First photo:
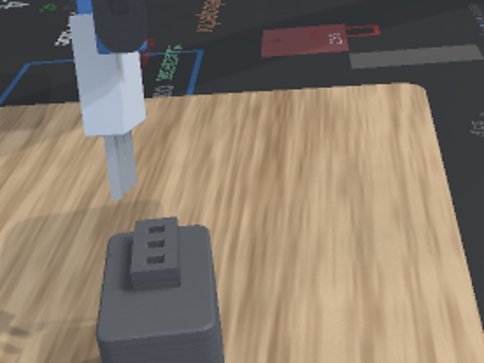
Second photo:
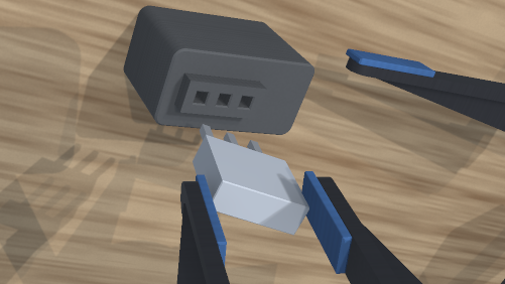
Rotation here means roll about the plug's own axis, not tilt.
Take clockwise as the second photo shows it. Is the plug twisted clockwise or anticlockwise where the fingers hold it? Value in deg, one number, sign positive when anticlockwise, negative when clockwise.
-21
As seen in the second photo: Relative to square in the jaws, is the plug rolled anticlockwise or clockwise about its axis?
clockwise
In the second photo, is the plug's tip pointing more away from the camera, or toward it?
away
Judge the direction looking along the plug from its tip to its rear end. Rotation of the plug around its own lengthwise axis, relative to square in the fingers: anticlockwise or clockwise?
anticlockwise
